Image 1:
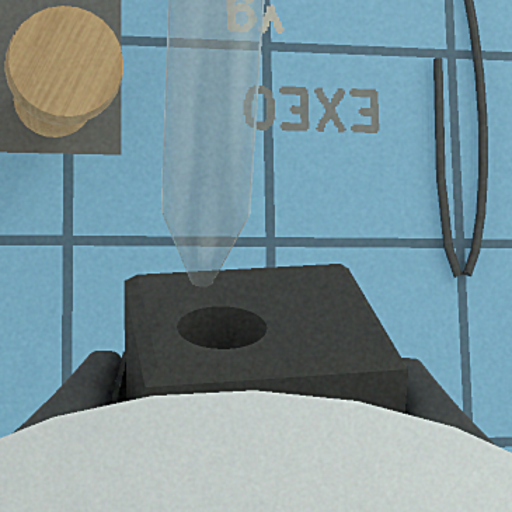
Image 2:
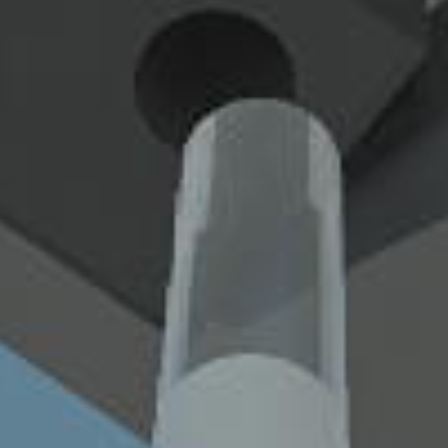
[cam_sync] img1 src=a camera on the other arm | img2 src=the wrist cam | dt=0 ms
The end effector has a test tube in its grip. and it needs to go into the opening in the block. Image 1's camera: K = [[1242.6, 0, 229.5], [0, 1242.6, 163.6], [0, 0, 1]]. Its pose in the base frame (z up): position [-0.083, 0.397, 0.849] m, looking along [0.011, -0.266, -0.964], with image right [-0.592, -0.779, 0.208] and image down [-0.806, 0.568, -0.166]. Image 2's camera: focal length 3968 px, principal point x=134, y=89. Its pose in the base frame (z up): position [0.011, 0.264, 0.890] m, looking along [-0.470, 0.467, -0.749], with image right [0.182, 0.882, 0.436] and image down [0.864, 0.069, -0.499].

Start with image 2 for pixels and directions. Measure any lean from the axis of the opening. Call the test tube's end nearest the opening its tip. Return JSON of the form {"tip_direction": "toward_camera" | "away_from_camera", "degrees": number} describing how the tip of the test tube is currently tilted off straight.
{"tip_direction": "away_from_camera", "degrees": 3}
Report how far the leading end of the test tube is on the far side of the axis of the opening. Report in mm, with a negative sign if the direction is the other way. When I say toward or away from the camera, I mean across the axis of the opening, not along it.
0.0
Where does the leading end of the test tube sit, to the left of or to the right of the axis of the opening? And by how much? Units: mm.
Right, 2.8 mm
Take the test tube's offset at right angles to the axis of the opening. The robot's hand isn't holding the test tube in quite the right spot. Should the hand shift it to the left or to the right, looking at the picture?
It should shift it to the left.
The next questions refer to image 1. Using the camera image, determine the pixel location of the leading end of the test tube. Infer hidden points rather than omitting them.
x=201, y=281
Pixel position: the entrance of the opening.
x=221, y=327
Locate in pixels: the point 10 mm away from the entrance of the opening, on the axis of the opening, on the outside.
x=223, y=237
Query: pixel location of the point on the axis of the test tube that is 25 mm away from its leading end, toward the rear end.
x=214, y=40
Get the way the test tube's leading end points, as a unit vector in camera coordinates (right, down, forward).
[-0.05, 0.92, 0.39]
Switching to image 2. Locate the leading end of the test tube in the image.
x=262, y=128
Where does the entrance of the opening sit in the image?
x=215, y=86
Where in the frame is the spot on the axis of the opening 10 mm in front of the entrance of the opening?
x=209, y=151
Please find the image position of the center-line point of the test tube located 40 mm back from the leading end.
x=252, y=404
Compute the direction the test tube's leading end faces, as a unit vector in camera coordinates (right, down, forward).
[0.04, -0.31, 0.95]
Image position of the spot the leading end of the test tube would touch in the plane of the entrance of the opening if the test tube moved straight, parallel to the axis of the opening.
x=264, y=89
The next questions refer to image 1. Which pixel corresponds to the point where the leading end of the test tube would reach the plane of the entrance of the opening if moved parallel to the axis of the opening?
x=201, y=335
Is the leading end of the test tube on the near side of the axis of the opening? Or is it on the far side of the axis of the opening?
Near side
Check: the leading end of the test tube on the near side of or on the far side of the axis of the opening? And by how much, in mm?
Near side, 1.9 mm
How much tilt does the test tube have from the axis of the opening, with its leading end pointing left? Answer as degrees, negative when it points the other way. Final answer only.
2
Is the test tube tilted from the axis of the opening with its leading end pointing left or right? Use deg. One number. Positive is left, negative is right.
2
